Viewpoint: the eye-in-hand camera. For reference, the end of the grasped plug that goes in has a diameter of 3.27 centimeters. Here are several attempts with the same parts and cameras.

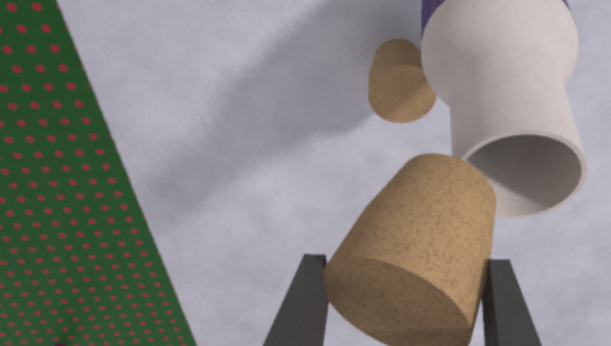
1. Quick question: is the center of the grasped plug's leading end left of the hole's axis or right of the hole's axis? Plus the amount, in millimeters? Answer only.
19.5 mm left
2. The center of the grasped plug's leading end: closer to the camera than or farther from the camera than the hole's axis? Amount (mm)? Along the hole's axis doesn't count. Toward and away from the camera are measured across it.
5.2 mm closer

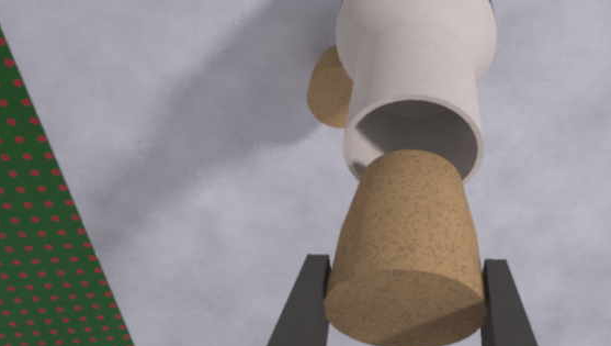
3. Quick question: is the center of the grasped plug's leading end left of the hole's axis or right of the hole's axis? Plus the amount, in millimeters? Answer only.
0.2 mm left
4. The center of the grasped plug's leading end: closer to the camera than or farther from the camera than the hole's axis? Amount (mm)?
8.4 mm farther

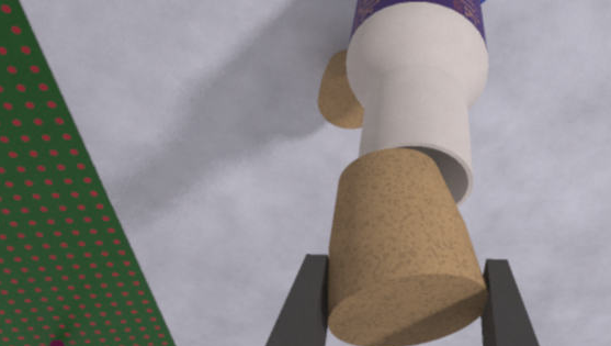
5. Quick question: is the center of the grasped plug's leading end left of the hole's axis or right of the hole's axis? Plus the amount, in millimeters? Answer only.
7.0 mm left
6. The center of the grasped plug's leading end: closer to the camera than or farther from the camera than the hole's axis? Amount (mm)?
19.3 mm closer

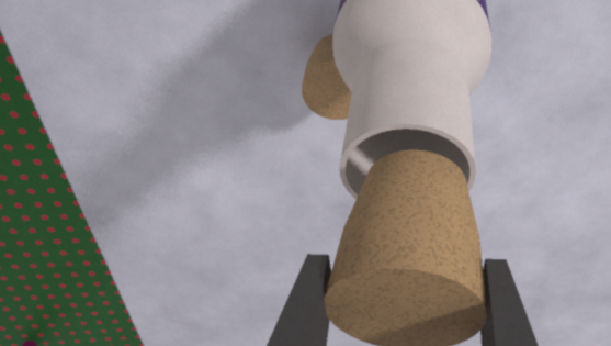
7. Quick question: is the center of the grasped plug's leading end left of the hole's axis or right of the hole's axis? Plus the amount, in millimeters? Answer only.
2.4 mm right
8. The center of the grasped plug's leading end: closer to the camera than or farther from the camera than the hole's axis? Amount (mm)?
0.3 mm farther

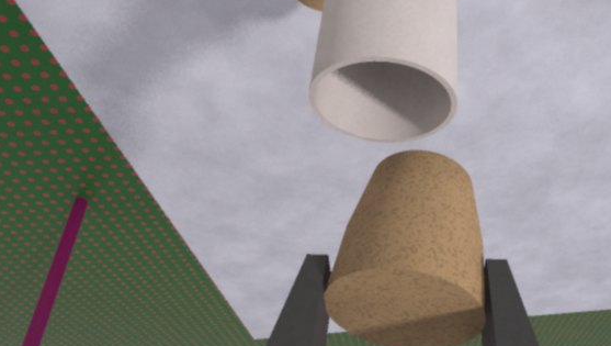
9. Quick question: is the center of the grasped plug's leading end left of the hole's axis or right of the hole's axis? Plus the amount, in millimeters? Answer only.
10.8 mm right
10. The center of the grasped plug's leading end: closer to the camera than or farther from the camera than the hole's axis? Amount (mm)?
17.9 mm farther

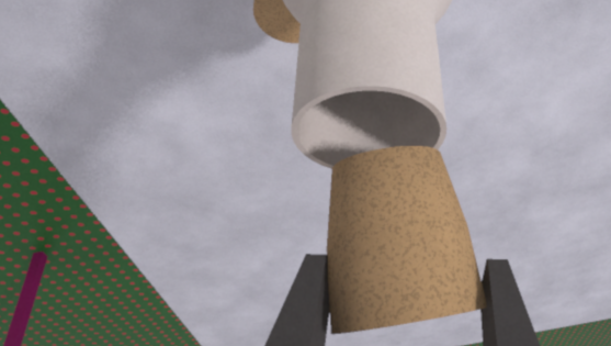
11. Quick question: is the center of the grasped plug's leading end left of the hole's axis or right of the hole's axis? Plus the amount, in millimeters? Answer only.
3.9 mm right
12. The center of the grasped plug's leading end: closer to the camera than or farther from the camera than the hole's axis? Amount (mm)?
5.9 mm farther
